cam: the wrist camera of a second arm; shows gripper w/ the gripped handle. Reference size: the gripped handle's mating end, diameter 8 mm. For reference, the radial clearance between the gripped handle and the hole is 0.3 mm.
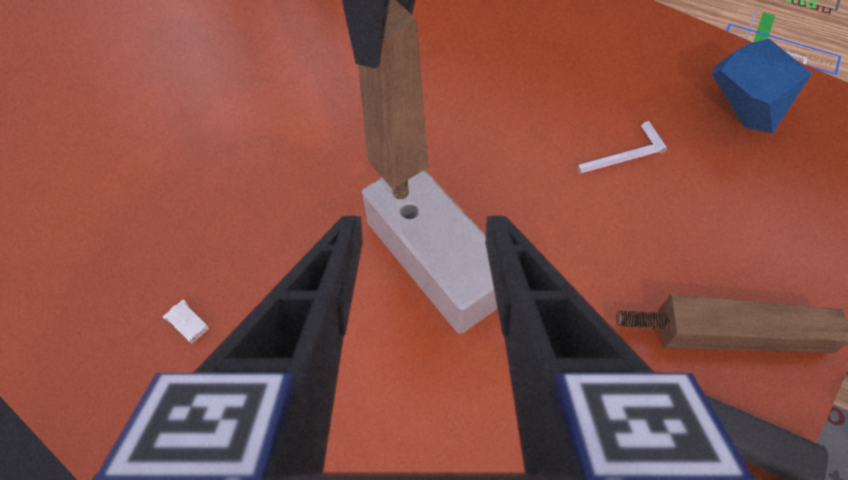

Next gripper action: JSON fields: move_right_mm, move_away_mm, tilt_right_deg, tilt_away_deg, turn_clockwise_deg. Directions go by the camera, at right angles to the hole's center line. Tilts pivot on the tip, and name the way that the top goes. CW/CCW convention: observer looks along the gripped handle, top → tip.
{"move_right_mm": 3.6, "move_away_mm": -2.9, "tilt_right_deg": 0, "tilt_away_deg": 0, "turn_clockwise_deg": 0}

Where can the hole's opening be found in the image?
(409, 210)

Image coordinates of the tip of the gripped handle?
(400, 193)

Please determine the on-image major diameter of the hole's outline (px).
17 px

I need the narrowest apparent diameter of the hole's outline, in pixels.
14 px

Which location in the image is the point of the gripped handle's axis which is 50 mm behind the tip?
(394, 122)

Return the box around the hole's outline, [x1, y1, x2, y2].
[401, 203, 418, 218]

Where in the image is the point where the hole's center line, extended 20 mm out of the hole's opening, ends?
(407, 186)

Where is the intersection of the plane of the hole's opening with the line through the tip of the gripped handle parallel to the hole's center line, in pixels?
(402, 206)

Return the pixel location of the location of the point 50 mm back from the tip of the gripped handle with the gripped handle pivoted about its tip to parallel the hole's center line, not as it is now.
(394, 122)
